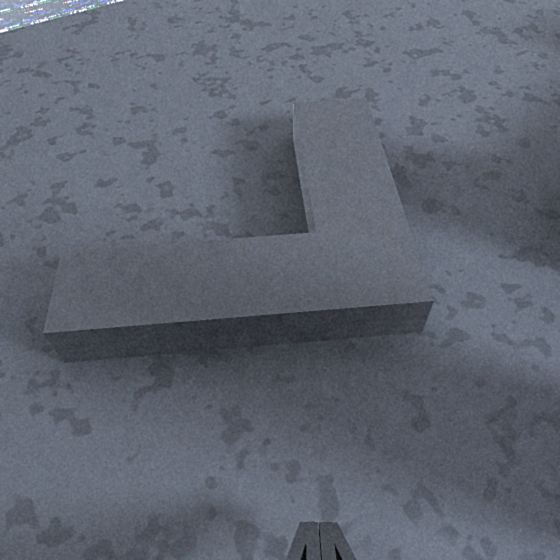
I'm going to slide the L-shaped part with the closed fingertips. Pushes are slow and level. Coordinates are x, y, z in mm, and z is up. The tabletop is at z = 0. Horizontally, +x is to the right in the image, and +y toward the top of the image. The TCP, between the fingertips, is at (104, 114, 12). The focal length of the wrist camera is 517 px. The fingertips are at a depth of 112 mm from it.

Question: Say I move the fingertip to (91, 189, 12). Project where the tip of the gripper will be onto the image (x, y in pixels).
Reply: (263, 264)

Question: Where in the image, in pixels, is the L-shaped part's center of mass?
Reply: (285, 240)

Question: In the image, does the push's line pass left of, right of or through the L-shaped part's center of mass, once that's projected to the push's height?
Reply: Left of it

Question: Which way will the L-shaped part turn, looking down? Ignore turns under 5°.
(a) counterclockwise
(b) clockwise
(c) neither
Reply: b

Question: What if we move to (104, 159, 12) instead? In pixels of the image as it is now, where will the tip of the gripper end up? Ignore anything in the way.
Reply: (310, 349)

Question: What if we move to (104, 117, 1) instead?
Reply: (315, 528)
